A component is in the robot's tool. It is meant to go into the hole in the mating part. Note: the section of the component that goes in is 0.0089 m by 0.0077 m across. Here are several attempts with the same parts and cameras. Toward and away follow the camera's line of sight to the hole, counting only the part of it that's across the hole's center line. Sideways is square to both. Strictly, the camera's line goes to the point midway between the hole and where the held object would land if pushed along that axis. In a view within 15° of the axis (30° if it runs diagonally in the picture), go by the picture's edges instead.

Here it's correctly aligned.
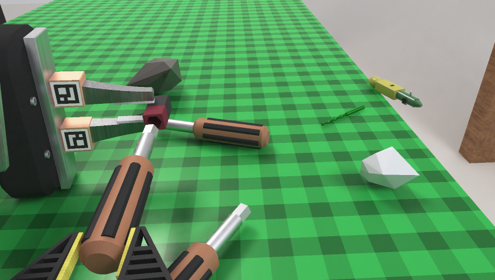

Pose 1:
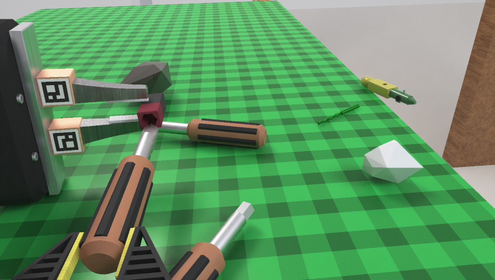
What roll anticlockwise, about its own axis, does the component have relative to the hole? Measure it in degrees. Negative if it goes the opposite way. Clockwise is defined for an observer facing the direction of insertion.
19
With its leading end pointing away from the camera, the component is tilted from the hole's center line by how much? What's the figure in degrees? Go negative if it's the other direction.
-3
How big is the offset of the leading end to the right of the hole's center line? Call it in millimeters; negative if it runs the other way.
2.9
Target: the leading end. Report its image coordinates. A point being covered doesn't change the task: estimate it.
[151, 129]
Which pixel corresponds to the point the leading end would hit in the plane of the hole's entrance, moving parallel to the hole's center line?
[151, 129]

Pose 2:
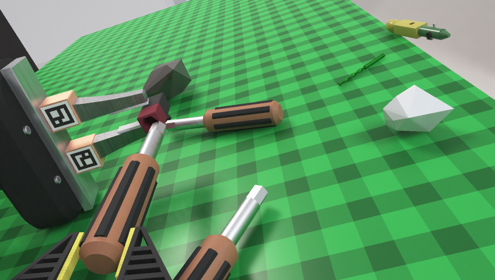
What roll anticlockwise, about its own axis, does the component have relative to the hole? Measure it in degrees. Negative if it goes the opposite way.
2
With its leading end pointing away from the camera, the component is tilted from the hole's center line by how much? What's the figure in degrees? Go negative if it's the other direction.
-2
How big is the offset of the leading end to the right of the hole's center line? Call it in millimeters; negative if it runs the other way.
5.5
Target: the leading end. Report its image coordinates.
[159, 127]
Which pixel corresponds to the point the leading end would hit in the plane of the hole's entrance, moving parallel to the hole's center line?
[159, 126]
